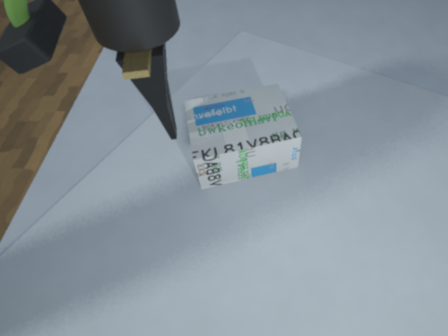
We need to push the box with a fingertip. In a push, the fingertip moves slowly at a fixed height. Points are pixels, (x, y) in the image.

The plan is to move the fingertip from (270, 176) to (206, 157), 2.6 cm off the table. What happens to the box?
It slides, and turns clockwise by about 25° (seen from above).
